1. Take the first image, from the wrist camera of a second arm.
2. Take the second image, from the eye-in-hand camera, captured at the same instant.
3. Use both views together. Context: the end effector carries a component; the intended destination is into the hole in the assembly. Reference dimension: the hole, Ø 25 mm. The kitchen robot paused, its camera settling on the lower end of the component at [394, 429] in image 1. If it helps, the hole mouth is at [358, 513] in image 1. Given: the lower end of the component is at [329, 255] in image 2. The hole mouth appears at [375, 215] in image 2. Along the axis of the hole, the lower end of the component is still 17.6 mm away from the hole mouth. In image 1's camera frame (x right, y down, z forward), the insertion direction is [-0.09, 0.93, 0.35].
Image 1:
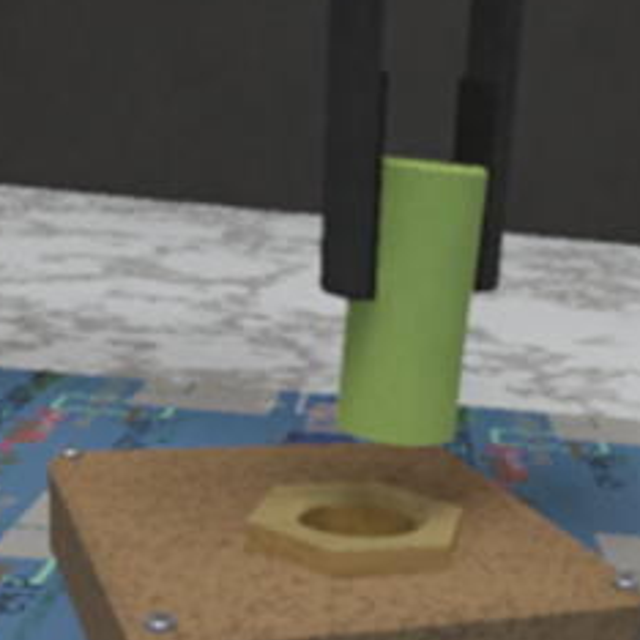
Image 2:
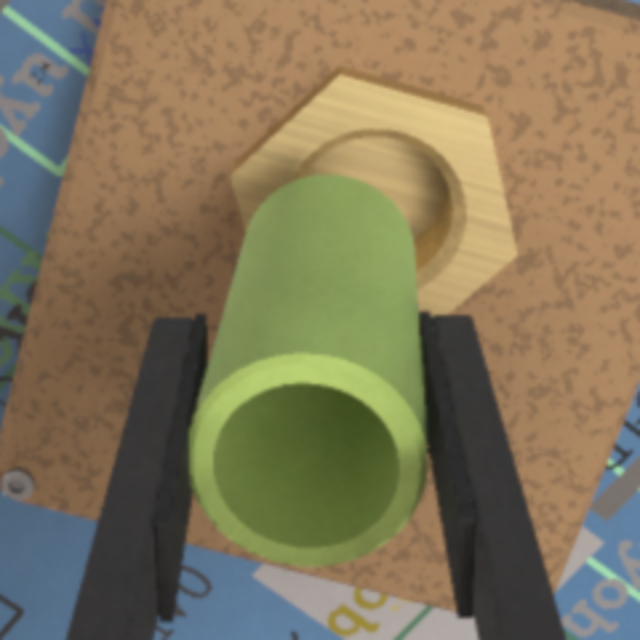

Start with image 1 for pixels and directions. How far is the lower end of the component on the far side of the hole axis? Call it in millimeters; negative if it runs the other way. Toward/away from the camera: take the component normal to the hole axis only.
3.7
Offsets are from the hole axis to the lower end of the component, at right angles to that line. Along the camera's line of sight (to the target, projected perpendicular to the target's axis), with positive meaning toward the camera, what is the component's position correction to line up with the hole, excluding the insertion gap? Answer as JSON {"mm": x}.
{"mm": 3.7}
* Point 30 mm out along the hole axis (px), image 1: [367, 371]
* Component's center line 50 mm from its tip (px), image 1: [422, 177]
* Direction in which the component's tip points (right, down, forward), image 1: [-0.12, 0.94, 0.32]
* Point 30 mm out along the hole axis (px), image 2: [382, 299]
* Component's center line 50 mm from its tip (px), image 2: [307, 450]
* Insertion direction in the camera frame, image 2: [0.01, -0.26, 0.96]
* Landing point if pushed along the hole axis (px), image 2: [329, 209]
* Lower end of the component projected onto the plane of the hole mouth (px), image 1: [388, 510]
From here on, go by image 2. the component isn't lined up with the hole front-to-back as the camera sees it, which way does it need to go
back, away from the camera
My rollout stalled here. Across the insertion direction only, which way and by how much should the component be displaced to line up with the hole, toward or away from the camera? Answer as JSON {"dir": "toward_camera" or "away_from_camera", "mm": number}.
{"dir": "away_from_camera", "mm": 1.3}
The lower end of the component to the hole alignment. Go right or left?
Right
